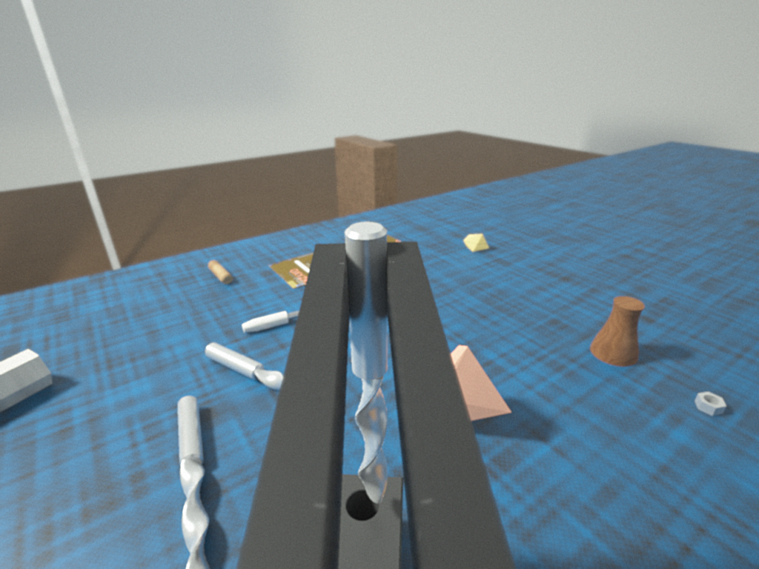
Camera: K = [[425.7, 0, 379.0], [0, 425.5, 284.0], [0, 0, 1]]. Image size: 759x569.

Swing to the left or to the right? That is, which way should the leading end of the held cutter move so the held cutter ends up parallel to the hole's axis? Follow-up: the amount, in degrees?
0.0°
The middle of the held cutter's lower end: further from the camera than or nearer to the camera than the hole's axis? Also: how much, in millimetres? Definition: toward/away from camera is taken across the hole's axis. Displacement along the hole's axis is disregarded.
1.4 mm nearer
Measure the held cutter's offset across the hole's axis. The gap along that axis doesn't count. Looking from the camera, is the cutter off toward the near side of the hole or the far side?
Near side
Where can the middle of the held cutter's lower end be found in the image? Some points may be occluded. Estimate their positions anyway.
(373, 491)
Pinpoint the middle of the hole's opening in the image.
(362, 504)
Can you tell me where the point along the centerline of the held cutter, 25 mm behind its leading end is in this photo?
(371, 431)
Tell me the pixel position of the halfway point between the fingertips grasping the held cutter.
(367, 273)
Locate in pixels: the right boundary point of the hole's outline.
(379, 503)
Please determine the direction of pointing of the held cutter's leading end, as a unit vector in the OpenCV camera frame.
[0.01, 0.88, 0.47]
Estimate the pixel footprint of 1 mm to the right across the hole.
3.2
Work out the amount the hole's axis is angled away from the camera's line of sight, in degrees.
34.6
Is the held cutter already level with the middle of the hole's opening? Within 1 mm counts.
no
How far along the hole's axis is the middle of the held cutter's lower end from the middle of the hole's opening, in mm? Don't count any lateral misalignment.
8.0 mm
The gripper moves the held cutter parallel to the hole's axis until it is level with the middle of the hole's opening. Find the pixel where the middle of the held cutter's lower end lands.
(373, 508)
